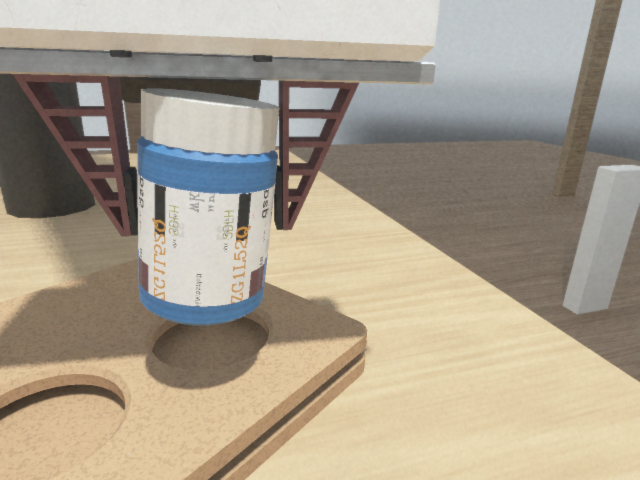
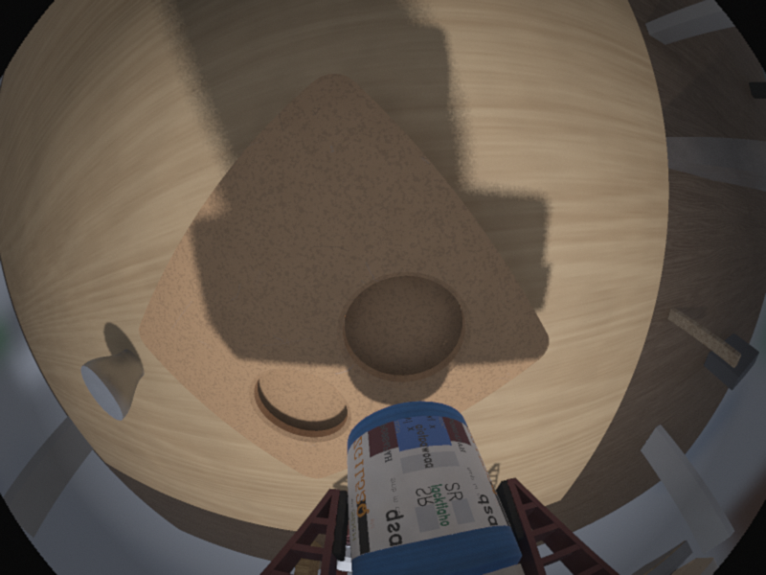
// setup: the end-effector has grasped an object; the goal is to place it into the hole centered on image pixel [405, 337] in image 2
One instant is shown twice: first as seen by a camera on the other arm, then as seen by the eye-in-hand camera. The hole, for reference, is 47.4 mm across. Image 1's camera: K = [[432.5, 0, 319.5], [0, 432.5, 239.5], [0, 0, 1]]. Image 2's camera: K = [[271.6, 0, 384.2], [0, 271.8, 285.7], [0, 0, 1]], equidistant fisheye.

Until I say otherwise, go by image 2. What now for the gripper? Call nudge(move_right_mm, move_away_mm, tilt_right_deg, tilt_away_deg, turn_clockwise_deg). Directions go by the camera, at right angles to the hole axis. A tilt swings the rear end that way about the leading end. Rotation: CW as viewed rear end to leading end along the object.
nudge(2.4, -23.2, -6, -2, 0)
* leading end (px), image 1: [203, 296]
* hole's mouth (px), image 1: [211, 329]
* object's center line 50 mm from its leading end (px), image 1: [210, 148]
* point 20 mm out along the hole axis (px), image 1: [208, 286]
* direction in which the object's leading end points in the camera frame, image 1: [-0.14, 0.93, 0.35]
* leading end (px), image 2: [407, 437]
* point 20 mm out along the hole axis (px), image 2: [408, 370]
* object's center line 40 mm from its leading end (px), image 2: [431, 547]
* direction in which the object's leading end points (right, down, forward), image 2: [-0.10, -0.37, 0.93]
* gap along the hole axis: 28.2 mm
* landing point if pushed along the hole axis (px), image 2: [403, 384]
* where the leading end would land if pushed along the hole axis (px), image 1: [208, 365]

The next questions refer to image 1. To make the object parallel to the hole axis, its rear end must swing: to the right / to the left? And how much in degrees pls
left, 6°

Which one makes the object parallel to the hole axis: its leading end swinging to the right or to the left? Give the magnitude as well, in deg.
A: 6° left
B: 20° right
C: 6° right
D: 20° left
C
